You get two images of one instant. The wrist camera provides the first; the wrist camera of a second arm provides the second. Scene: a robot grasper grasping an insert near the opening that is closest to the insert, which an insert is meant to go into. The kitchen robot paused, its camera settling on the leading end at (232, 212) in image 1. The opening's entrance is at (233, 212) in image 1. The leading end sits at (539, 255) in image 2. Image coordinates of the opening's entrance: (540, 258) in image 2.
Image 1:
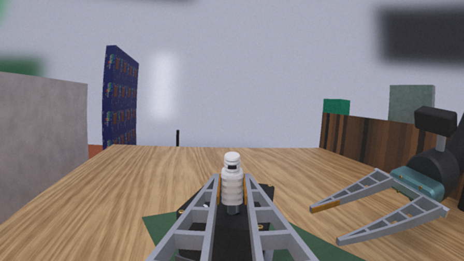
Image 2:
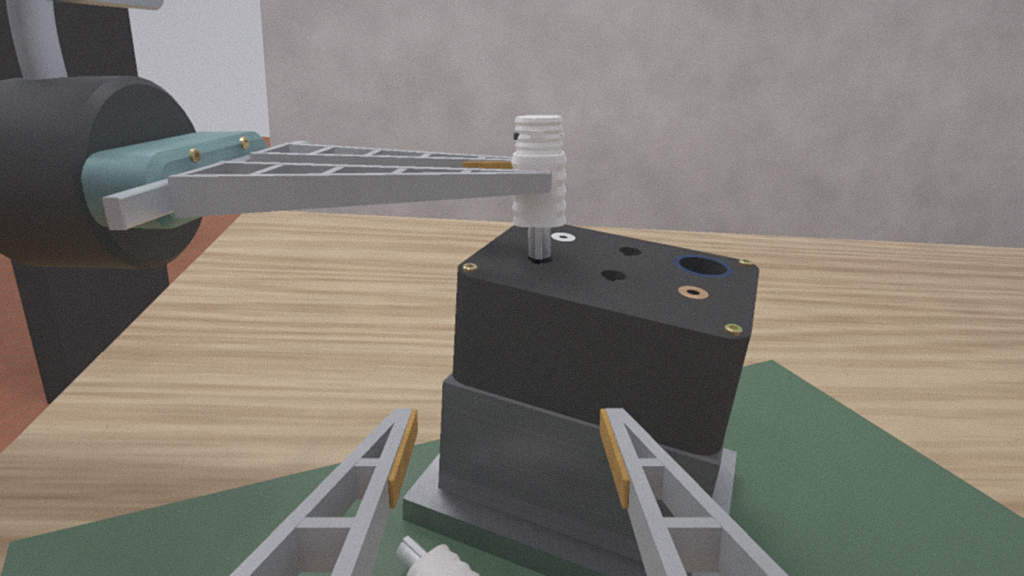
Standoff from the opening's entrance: 1 mm
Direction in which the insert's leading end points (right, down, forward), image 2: [0.02, 0.94, 0.33]
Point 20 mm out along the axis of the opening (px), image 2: (545, 207)
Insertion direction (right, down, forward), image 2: [-0.08, 0.91, 0.40]
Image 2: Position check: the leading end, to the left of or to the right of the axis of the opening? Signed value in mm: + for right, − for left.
0
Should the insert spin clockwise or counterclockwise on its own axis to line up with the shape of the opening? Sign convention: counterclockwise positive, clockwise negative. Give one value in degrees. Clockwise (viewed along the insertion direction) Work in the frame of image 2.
-14.6
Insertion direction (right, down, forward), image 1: [-0.06, 0.99, 0.13]
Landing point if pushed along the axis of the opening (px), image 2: (539, 257)
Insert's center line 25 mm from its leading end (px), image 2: (539, 190)
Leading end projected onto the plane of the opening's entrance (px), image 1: (232, 212)
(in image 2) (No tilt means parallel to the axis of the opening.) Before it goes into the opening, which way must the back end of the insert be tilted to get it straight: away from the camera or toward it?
The back end must be tilted 3.6° toward the camera.
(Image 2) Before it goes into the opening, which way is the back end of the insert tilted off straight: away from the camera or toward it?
The back end is tilted 3.6° away from the camera.
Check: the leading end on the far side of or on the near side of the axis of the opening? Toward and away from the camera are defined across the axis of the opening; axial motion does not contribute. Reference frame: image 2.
Far side
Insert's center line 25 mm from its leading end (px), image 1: (232, 186)
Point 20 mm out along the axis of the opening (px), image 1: (235, 191)
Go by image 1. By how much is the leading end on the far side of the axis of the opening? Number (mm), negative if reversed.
-1
